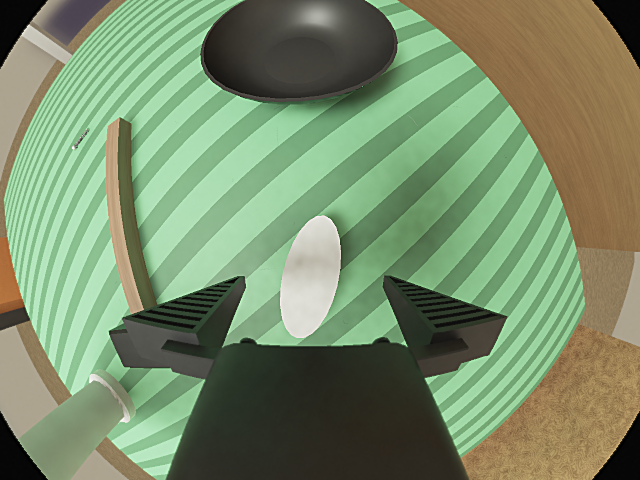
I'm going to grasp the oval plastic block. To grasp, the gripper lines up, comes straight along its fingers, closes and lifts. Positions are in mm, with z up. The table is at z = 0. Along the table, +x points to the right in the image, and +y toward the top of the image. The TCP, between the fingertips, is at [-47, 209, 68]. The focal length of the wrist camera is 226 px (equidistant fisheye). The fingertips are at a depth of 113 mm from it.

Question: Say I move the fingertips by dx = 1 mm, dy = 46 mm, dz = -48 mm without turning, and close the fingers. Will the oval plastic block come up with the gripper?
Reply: No

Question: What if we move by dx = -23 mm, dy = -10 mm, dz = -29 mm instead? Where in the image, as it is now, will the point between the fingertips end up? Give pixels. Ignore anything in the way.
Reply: [278, 286]

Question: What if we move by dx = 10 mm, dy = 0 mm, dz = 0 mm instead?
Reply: [335, 282]

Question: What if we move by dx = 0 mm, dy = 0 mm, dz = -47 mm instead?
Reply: [314, 268]

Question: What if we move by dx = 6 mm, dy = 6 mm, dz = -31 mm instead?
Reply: [323, 262]

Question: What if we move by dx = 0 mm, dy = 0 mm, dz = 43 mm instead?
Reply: [314, 312]

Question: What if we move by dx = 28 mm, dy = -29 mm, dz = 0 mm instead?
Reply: [366, 333]

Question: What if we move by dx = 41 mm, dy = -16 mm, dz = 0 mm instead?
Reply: [389, 309]

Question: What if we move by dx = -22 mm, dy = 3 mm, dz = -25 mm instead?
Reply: [279, 268]
